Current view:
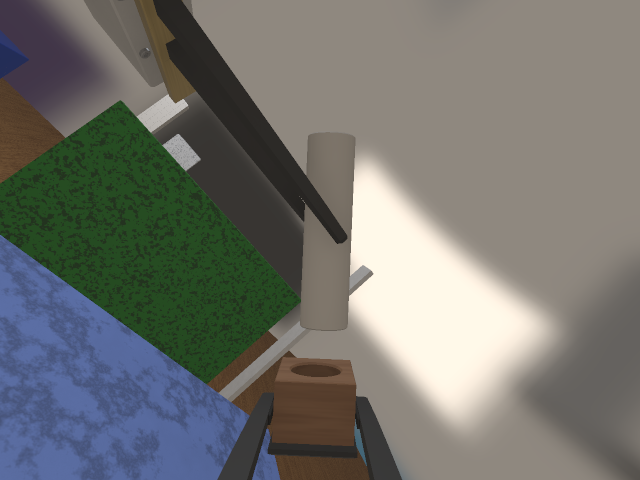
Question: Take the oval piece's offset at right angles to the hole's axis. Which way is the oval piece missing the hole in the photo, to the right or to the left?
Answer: It's missing it to the right.
